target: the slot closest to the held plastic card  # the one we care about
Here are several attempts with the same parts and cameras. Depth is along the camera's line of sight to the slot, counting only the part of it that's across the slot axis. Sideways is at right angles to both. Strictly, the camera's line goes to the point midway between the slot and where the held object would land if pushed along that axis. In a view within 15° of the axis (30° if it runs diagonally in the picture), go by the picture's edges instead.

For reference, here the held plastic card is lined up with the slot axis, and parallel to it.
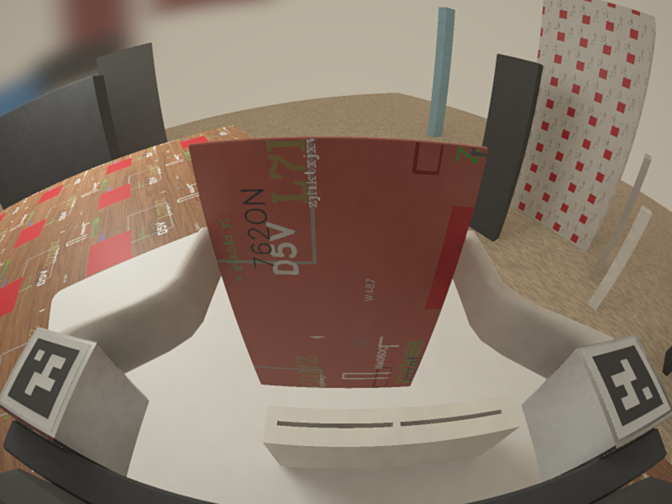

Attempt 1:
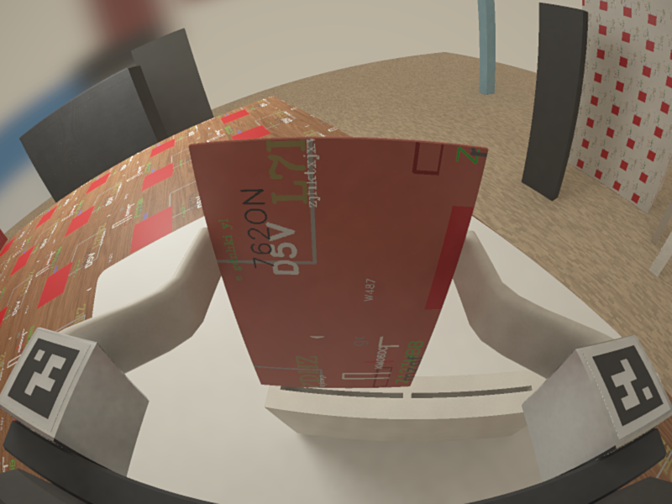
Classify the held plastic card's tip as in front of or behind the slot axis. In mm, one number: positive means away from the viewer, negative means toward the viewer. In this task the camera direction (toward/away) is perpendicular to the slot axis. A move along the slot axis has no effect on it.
-7.3

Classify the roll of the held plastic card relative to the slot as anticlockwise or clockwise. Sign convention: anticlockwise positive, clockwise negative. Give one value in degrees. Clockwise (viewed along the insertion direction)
8

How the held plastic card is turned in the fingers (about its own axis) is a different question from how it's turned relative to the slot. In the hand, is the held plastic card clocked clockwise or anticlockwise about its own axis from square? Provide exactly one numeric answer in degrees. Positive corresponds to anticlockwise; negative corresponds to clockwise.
0

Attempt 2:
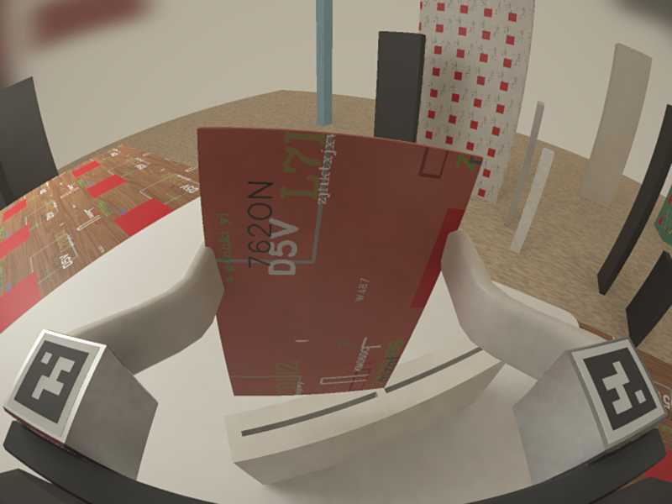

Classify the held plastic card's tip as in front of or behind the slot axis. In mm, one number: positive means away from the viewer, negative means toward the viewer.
3.1

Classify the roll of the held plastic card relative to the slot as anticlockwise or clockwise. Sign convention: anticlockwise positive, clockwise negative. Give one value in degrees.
-11

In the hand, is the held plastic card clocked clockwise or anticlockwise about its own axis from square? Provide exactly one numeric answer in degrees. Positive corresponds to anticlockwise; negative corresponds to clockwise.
10

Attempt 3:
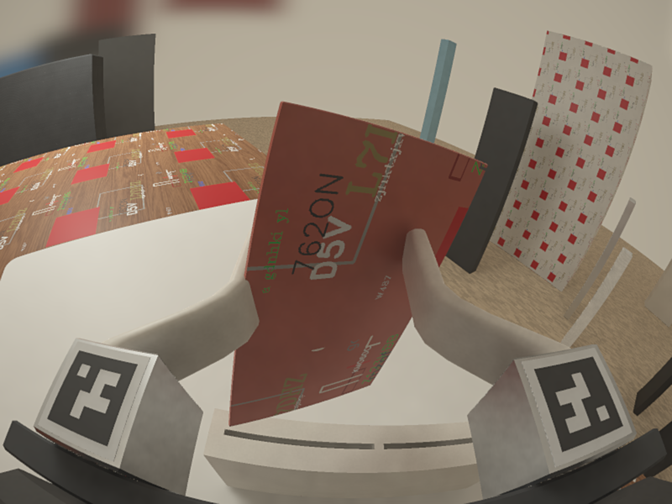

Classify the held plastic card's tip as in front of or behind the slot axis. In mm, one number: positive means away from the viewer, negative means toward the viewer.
7.9

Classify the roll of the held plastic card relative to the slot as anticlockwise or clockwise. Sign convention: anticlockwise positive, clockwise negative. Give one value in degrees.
30

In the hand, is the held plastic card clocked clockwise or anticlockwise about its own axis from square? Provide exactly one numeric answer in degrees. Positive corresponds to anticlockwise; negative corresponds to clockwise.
31

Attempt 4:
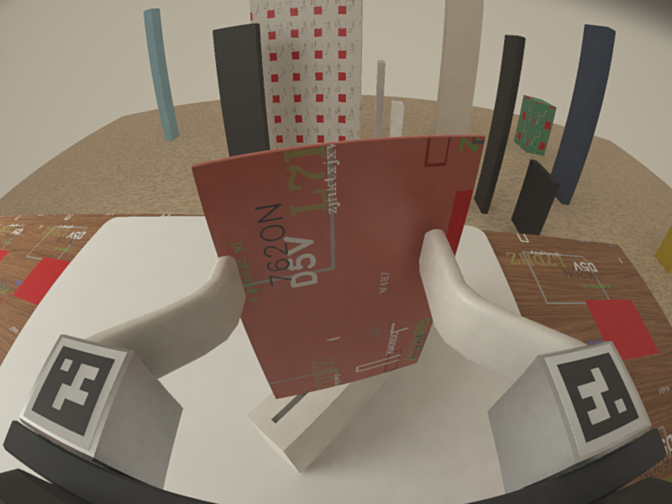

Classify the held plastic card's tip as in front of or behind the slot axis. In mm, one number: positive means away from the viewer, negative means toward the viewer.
-7.8

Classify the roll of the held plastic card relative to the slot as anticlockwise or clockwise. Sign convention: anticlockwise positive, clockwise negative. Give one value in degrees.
-34

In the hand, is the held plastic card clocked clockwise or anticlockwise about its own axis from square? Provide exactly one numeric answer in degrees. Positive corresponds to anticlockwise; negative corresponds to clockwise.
16

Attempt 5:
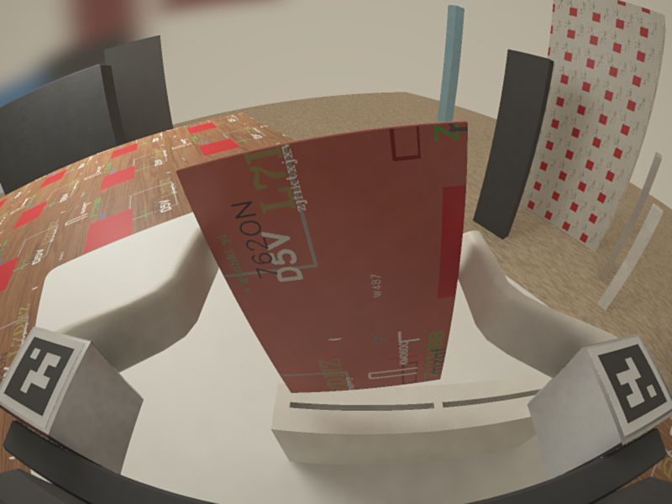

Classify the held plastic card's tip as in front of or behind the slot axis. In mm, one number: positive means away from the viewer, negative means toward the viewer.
3.3

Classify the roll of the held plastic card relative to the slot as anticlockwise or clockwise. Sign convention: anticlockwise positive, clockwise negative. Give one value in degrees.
1

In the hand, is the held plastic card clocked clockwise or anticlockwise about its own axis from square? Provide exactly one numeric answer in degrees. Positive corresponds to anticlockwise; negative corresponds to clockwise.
0

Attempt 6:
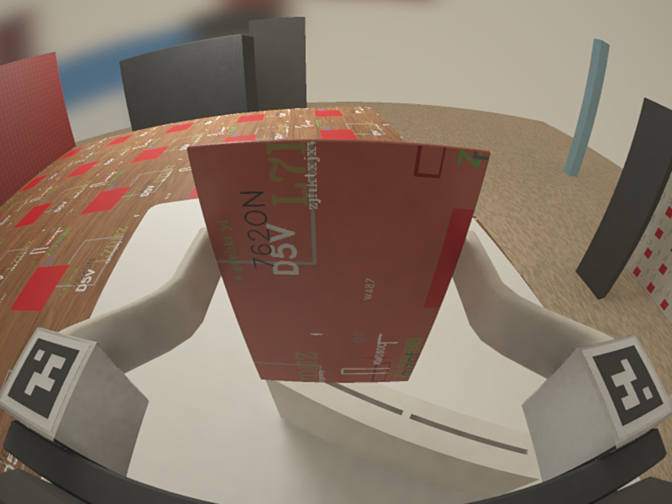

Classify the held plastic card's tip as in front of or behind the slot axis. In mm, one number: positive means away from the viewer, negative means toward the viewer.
-6.8

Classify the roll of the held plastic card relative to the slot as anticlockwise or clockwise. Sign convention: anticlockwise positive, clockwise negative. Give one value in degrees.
27

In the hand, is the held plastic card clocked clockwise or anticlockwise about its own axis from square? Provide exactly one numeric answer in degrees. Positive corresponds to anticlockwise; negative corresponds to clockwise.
0

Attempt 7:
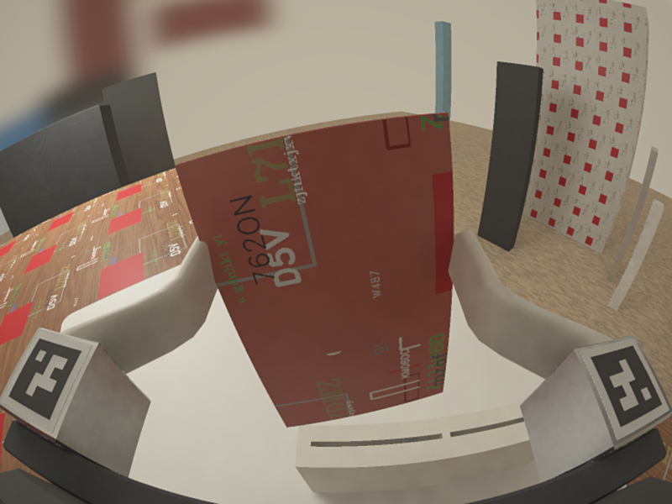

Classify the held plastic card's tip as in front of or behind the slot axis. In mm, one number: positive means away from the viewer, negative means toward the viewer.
-0.9

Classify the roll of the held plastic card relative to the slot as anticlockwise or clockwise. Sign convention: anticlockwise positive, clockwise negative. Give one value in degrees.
9

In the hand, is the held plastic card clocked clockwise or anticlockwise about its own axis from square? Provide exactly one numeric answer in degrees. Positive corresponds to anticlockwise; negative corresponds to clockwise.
8
